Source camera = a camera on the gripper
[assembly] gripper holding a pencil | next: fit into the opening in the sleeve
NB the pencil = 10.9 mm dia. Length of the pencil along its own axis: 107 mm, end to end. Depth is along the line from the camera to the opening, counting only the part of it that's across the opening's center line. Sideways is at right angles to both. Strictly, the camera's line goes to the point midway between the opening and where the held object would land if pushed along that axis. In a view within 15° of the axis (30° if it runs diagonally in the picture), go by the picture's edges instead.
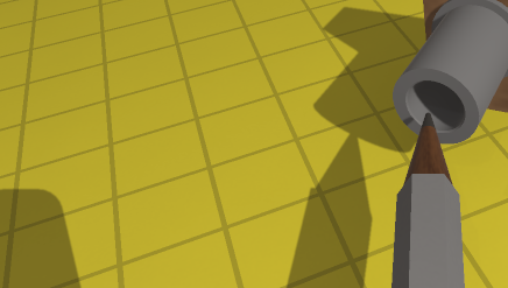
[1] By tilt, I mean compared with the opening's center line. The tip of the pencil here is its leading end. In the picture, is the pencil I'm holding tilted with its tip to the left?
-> Yes
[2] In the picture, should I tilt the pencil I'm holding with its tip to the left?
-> No
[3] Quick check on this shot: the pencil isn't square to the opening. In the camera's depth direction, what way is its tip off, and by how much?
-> Away from the camera, 12°
